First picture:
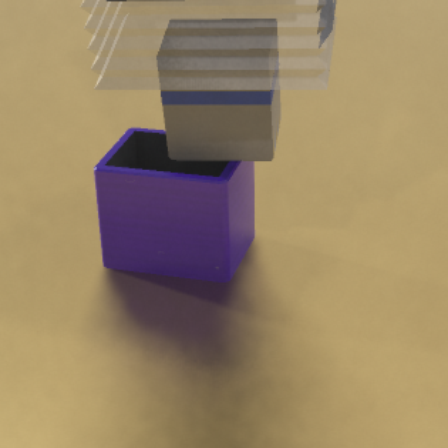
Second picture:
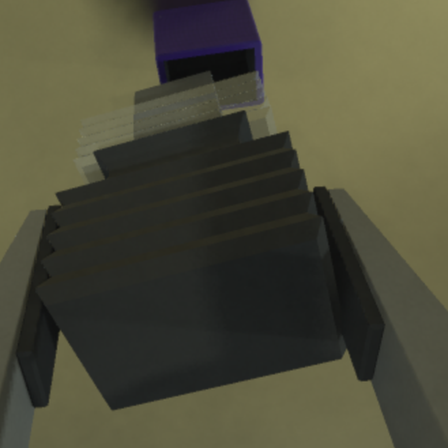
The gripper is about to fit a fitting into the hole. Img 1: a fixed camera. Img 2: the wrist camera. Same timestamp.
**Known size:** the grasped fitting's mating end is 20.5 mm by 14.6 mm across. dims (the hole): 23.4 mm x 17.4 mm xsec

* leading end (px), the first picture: [226, 141]
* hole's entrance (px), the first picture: [175, 152]
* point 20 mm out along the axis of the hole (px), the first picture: [169, 53]
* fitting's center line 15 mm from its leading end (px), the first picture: [220, 72]
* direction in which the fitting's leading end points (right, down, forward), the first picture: [0.08, 0.71, 0.70]
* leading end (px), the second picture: [179, 103]
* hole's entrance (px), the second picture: [212, 81]
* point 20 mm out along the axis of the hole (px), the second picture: [221, 131]
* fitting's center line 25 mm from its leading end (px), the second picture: [185, 156]
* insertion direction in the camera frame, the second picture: [-0.08, -0.67, 0.74]
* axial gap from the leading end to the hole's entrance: 0.15 cm
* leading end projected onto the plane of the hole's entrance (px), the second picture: [179, 99]
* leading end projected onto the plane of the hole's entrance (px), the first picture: [226, 148]

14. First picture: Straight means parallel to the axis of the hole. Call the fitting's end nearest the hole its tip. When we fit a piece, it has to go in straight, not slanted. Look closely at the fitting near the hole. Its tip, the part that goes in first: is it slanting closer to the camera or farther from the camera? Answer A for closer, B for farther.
B

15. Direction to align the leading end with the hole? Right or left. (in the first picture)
left

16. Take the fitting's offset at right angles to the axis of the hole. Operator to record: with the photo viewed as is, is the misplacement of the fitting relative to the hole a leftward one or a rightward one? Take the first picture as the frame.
Rightward

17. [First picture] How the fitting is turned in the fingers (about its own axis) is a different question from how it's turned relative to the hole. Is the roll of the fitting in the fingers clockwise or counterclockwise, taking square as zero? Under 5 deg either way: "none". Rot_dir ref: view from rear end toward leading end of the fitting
counterclockwise

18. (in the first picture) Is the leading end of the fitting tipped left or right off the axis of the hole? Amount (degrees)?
3.1 deg right

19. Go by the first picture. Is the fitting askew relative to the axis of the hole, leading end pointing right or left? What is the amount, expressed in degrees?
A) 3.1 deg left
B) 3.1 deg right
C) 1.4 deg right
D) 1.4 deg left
B

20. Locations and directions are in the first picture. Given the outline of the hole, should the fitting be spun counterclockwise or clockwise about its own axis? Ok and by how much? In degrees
8.2 deg clockwise

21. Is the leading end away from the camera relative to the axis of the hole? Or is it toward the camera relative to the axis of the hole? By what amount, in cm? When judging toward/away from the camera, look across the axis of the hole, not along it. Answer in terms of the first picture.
0.13 cm away

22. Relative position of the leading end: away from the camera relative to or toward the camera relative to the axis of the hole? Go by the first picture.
away
